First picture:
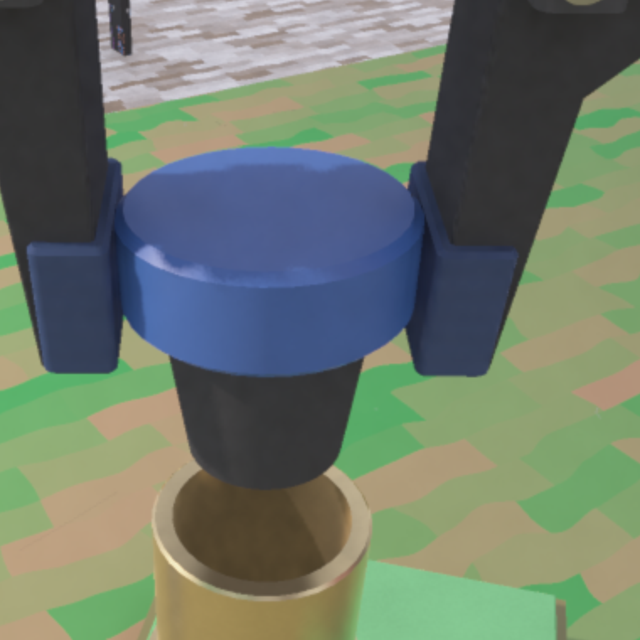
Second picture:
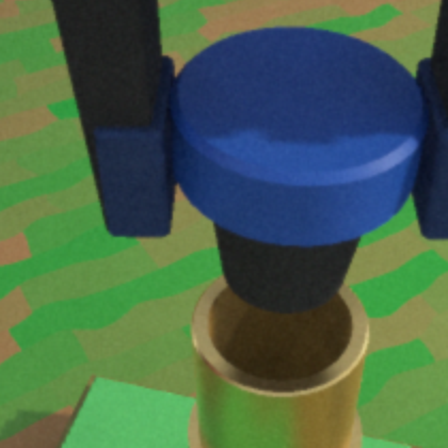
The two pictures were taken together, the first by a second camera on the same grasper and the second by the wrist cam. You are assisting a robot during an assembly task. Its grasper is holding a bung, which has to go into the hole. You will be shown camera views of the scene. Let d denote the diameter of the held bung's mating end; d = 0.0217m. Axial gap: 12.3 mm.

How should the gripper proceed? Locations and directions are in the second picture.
It's lined up and straight, so guide it straight in.
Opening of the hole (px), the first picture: x=261, y=513
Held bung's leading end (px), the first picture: x=264, y=439
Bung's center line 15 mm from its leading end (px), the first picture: x=266, y=329
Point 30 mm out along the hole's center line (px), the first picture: x=272, y=310
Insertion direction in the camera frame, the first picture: [-0.01, 0.77, 0.63]
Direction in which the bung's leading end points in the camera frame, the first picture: [0.02, 0.79, 0.61]
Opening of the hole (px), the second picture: x=280, y=321
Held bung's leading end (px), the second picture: x=283, y=265
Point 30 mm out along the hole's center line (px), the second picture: x=287, y=168
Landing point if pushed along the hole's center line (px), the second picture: x=280, y=321
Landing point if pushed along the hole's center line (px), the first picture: x=260, y=514

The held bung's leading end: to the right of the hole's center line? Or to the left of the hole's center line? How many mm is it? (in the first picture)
0.1 mm left

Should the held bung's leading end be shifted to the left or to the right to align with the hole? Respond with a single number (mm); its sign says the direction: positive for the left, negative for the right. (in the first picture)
-0.1
